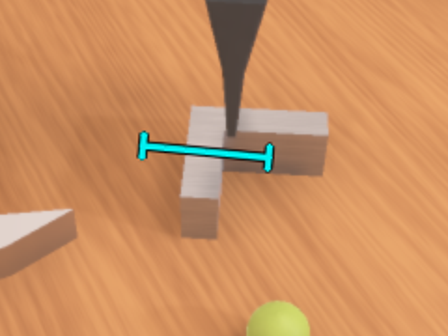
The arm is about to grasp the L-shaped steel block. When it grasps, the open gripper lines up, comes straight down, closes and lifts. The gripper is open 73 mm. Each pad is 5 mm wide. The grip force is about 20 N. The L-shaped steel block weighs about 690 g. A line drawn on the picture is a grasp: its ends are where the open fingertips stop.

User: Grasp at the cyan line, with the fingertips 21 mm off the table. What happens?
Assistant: It's held firmly, and lifts cleanly.
